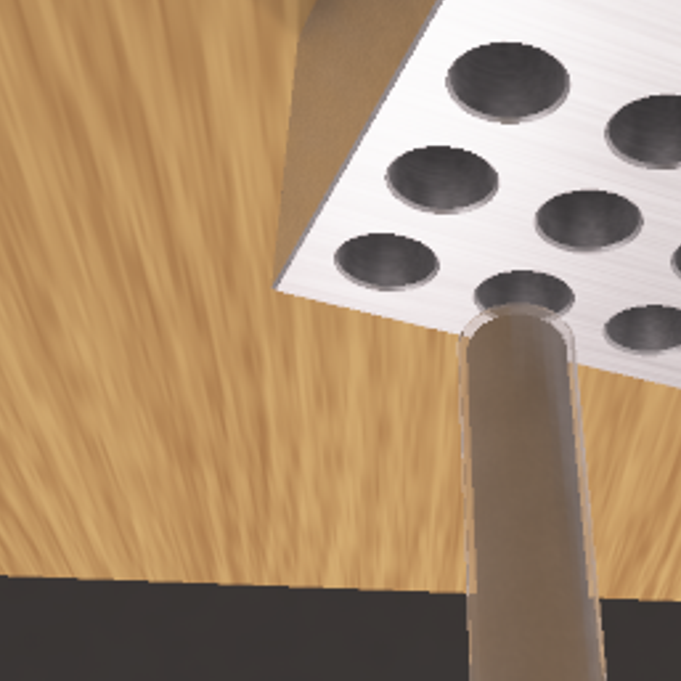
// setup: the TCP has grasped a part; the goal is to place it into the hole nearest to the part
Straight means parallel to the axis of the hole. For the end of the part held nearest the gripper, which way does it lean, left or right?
right

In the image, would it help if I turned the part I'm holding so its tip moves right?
Yes

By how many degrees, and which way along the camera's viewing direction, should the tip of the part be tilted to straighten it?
8° toward the camera

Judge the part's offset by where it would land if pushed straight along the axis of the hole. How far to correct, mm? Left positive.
1 mm

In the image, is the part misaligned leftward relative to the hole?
No
